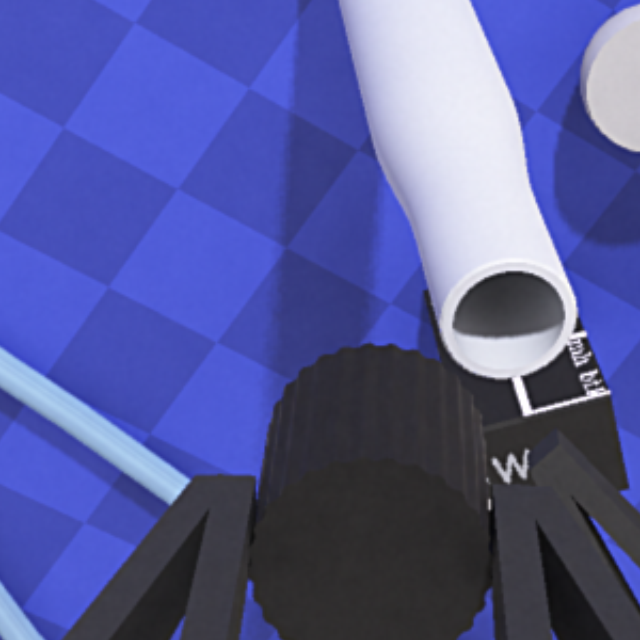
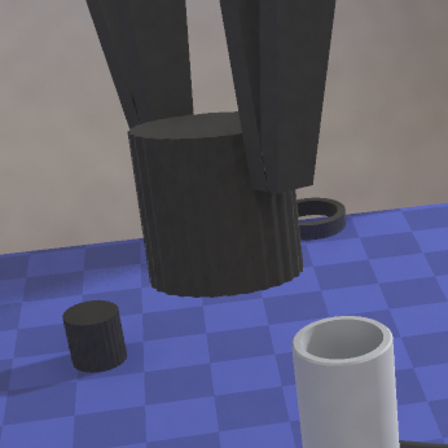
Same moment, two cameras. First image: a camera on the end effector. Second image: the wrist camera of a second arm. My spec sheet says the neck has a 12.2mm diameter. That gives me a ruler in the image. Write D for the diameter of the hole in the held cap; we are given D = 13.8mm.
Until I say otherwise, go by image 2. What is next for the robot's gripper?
Tilt the held cap's tail end 10° toward the viewer, pivoting on its leading end. Shift the held cap 12.7 mm to the right and 5.8 mm toward the viewer. Then push it straight on.

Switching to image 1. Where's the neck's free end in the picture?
(509, 320)

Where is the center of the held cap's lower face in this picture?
(375, 441)

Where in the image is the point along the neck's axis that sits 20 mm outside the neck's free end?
(556, 462)

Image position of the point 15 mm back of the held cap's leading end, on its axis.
(371, 545)

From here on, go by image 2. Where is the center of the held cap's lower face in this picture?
(227, 274)

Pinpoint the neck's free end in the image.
(342, 338)

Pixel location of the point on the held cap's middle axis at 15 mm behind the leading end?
(211, 149)

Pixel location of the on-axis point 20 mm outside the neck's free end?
(328, 181)

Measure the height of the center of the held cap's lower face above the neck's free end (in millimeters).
7.1 mm

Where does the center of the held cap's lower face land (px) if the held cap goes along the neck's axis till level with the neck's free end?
(234, 326)

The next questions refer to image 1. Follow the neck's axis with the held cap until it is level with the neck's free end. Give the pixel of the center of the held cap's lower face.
(367, 392)
